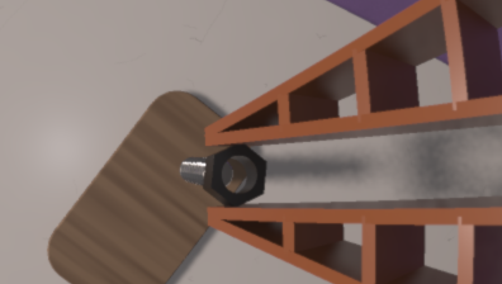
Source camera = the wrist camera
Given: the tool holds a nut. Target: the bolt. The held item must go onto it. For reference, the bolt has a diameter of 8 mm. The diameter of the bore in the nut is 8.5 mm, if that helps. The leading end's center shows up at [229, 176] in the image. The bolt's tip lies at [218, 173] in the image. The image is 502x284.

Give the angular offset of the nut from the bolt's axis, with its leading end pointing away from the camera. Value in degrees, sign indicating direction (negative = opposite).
-2
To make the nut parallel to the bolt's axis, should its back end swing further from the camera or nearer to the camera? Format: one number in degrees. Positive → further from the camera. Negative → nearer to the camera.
-2
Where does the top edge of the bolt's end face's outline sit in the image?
[220, 158]
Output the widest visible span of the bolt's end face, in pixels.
31 px
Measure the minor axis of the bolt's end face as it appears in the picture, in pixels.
29 px
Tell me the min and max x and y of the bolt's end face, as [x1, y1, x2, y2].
[203, 158, 233, 189]
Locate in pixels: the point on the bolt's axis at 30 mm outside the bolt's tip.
[256, 179]
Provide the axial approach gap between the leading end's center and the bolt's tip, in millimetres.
10 mm
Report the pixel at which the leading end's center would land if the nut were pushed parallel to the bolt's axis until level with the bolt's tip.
[218, 174]
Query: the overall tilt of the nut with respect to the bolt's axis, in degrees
6°
